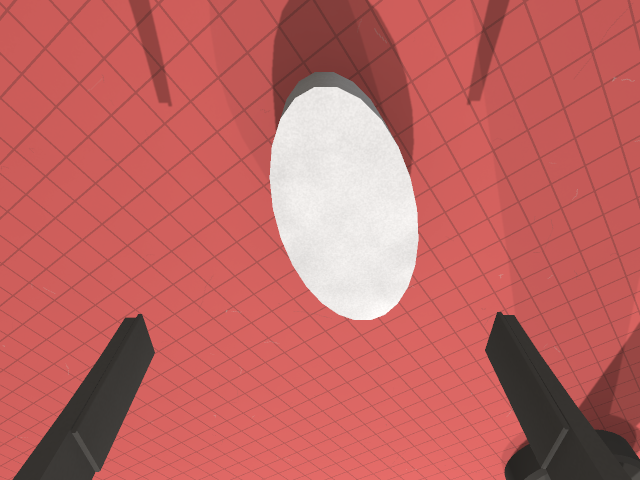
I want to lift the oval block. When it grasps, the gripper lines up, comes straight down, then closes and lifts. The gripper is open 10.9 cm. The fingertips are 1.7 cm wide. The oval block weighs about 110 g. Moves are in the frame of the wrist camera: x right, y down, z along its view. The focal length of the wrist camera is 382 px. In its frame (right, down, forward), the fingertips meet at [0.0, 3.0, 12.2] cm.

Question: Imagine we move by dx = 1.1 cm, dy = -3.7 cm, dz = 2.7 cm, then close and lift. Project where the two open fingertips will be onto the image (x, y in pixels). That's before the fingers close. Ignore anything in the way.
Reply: [208, 222] and [488, 220]

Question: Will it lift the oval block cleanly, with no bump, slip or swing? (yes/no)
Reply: yes
